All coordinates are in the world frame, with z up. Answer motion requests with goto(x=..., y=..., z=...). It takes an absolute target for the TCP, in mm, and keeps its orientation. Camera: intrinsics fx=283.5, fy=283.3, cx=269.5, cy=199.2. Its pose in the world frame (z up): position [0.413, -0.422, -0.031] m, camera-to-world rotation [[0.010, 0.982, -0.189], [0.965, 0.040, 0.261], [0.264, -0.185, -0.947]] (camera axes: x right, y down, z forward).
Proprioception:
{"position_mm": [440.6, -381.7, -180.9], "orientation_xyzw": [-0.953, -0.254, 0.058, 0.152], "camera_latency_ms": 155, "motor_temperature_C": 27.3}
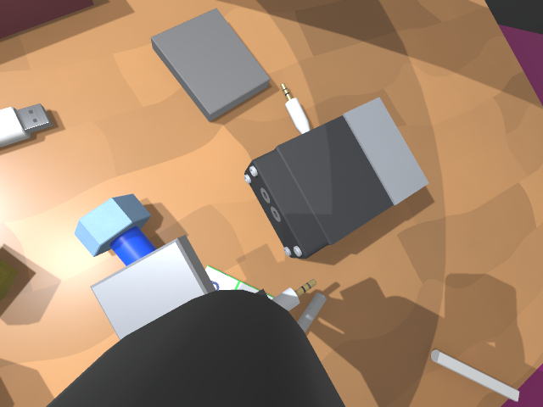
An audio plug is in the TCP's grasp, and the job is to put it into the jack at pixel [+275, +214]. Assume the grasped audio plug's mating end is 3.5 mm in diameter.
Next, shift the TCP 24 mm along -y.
goto(x=440.6, y=-405.7, z=-180.9)

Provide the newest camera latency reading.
155 ms
